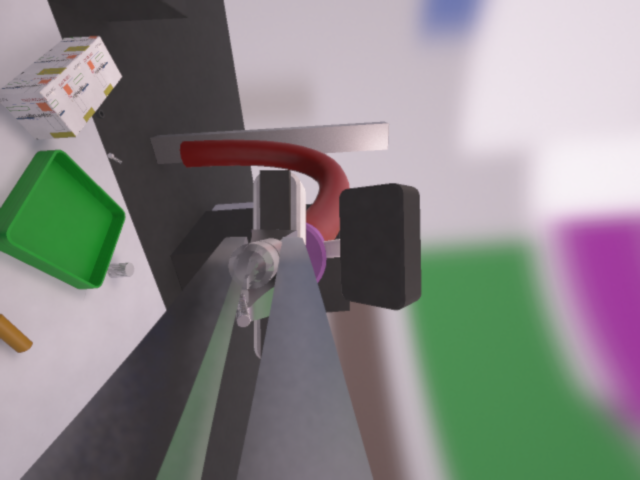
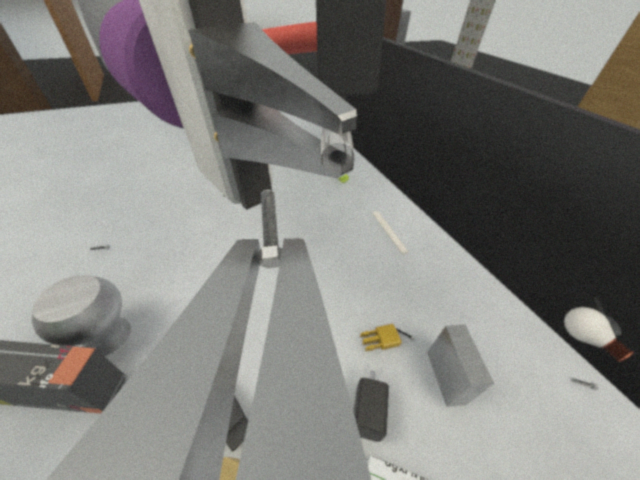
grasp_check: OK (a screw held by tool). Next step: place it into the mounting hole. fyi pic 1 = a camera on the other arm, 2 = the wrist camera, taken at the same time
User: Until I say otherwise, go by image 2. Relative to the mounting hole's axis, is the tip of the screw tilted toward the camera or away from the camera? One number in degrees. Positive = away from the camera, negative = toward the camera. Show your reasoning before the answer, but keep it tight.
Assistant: Tip at [267, 193]
20 mm back along its center line: [271, 257]
If it were straight, that would be at [255, 242]
The difference has a component of 17.7 px away from the camera
At about 2.86 px/mm, that's 17.7 / 2.86 = 6.2 mm
Its back end leans asin(6.2 / 20) = 18° that way, so its tip points toward the camera
Final answer: -18
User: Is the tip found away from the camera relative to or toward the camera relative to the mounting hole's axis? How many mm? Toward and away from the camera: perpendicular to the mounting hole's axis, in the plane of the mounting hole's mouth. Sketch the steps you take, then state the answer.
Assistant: Tip at [267, 193], mounting hole at [337, 159]
Gap along the axis ≈ 3.2 mm
Pushed straight in, it lands at [269, 187]
Its miss has a component of 37.2 px away from the camera
Scale that way ≈ 3.1 px/mm
Offset = 37.2 / 3.1 = 12.0 mm
Final answer: Away, 12.0 mm
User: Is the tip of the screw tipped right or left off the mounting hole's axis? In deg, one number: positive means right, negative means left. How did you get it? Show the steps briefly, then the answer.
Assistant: Tip at [267, 193]
20 mm back along its center line: [271, 257]
If it were straight, that would be at [255, 242]
The difference has a component of 16.1 px right
At about 4.18 px/mm, that's 16.1 / 4.18 = 3.9 mm
Its back end leans asin(3.9 / 20) = 11° that way, so its tip points left
Final answer: -11
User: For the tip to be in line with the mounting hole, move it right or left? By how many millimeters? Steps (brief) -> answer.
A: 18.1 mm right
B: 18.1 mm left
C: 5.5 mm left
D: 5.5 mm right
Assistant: Tip at [267, 193], mounting hole at [337, 159]
Gap along the axis ≈ 3.2 mm
Pushed straight in, it lands at [269, 187]
Its miss has a component of 64.4 px left
Scale that way ≈ 3.55 px/mm
Offset = 64.4 / 3.55 = 18.1 mm
Final answer: A
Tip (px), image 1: [243, 321]
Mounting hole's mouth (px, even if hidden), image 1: [271, 254]
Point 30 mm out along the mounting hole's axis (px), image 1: [285, 247]
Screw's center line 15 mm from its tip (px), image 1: [240, 301]
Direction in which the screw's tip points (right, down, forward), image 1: [0.34, 0.16, -0.93]
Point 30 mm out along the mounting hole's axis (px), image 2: [343, 232]
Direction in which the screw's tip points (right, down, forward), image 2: [-0.14, -0.87, 0.47]
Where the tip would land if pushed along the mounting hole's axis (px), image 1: [240, 325]
